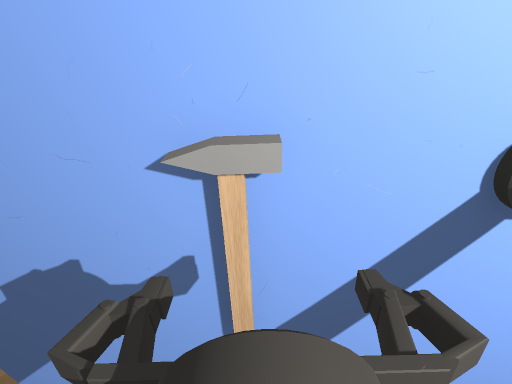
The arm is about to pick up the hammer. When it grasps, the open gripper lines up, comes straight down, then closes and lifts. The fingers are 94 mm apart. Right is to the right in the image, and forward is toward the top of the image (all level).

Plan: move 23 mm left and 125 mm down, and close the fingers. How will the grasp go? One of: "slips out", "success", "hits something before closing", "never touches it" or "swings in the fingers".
success

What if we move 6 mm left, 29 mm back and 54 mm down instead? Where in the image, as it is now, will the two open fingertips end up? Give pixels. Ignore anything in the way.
(188, 260) and (317, 255)

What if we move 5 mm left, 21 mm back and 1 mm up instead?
(167, 315) and (341, 310)

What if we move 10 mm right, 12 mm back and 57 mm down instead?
(209, 237) and (341, 233)

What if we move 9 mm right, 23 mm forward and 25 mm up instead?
(171, 290) and (409, 282)

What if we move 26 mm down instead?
(183, 252) and (341, 247)

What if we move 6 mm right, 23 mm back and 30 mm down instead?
(198, 277) and (344, 272)

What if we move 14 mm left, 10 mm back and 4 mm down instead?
(150, 293) and (324, 287)

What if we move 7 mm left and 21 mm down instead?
(169, 258) and (332, 252)
